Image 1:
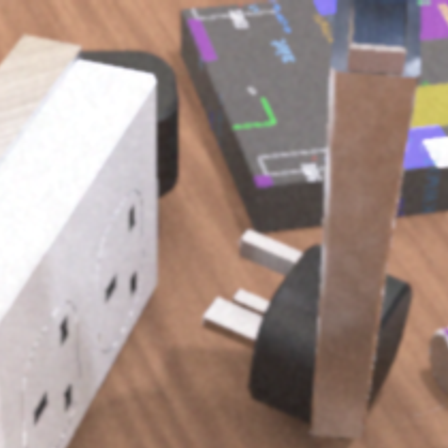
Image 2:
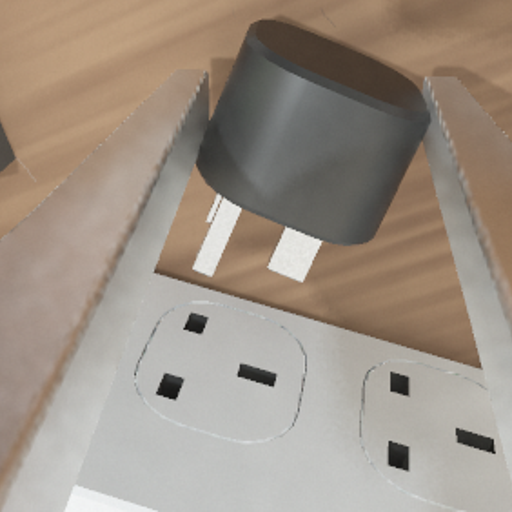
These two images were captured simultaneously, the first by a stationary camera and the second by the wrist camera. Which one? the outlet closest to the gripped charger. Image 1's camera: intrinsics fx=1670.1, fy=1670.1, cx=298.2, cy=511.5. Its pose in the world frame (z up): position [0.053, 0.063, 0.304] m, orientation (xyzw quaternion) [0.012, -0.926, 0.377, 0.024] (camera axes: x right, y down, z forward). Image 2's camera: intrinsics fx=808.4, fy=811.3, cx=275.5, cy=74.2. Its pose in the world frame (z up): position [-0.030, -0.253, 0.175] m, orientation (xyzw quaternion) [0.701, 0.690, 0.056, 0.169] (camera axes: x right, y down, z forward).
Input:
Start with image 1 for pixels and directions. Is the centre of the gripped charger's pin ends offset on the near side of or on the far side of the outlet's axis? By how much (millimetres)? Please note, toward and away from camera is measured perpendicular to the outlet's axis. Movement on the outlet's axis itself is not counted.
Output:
0.0 mm
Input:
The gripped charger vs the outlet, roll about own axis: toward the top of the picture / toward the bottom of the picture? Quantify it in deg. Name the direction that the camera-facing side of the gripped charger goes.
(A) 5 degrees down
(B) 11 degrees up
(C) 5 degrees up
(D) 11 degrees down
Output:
A
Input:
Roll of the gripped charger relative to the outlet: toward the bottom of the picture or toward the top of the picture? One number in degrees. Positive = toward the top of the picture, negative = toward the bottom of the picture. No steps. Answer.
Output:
-5
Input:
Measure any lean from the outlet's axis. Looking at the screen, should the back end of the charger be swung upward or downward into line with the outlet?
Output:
upward
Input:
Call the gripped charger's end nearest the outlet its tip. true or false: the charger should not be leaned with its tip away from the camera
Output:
true
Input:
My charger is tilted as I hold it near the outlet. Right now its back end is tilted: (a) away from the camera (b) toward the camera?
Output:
b
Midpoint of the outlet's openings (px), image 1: (120, 272)
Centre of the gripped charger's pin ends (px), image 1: (221, 294)
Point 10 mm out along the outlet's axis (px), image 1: (156, 279)
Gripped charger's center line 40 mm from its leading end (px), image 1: (358, 354)
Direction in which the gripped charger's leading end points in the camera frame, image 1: [-0.89, -0.41, 0.17]
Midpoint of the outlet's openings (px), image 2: (224, 365)
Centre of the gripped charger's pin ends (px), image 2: (251, 259)
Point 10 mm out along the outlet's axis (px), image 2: (234, 328)
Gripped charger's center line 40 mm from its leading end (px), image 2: (328, 89)
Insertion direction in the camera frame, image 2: [-0.22, 0.91, 0.34]
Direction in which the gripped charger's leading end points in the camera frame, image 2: [-0.39, 0.89, 0.24]
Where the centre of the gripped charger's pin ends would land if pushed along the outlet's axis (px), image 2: (224, 365)
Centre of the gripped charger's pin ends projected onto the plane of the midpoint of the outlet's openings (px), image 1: (120, 272)
